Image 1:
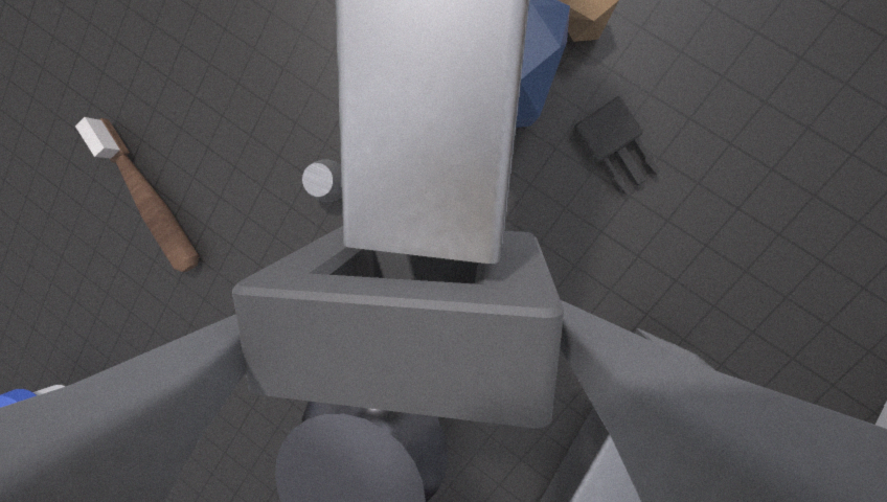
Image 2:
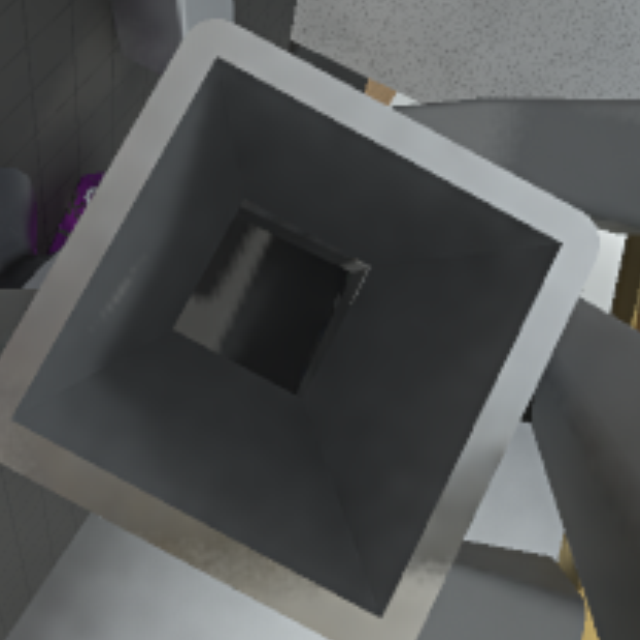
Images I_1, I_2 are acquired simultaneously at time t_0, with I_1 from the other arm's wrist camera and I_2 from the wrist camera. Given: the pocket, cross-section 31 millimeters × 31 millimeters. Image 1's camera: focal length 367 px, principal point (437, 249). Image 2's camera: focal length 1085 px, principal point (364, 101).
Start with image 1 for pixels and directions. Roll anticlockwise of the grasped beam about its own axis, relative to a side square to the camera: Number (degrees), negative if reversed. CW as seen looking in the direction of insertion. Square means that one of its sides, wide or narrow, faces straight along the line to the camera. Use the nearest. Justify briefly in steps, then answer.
Across its tip, its midline runs from (369, 227) to (502, 240)
Square to the camera, that would run from (365, 230) to (501, 236)
So it's rolled about 12° clockwise
=> -12
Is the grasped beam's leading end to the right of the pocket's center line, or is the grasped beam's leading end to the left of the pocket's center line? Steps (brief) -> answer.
Tip at (433, 233), pocket at (412, 252)
Gap along the axis ≈ 6.0 mm
Pushed straight in, it lands at (433, 259)
Its miss has a component of 20.9 px to the right
Scale that way ≈ 4.32 px/mm
Offset = 20.9 / 4.32 = 4.8 mm
=> Right
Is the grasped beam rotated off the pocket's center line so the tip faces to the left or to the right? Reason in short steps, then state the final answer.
Tip at (433, 233)
30 mm back along its center line: (440, 85)
If it were straight, that would be at (434, 85)
The difference has a component of 6.6 px to the right
At about 5.11 px/mm, that's 6.6 / 5.11 = 1.3 mm
Its rear end leans asin(1.3 / 30) = 2° that way, so its tip points to the left
=> Left
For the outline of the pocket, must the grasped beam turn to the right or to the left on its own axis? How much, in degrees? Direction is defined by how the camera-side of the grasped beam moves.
Right, 3°
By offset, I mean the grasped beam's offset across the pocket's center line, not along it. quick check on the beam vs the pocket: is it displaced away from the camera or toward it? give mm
toward the camera, 5.5 mm
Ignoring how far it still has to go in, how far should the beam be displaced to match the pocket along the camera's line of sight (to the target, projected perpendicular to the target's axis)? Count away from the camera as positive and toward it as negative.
+5.5 mm
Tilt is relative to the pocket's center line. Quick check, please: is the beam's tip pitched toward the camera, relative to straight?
No
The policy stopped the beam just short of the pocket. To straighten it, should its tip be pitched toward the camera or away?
Its tip should be pitched toward the camera.
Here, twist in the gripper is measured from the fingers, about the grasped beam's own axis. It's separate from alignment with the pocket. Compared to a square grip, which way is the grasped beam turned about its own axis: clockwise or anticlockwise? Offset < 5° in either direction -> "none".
Clockwise
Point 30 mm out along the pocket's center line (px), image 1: (410, 119)
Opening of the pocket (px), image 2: (237, 315)
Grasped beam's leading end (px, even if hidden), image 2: (273, 297)
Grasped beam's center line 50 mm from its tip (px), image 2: (277, 303)
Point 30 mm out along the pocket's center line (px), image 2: (224, 328)
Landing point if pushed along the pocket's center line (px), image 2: (274, 295)
